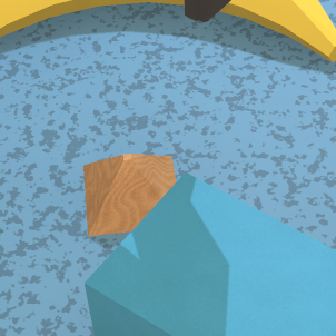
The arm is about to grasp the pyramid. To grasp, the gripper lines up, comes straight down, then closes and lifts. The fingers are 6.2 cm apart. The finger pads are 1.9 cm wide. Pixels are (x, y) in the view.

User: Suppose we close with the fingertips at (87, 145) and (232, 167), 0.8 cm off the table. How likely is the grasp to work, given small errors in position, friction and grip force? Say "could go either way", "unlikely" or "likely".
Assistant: unlikely
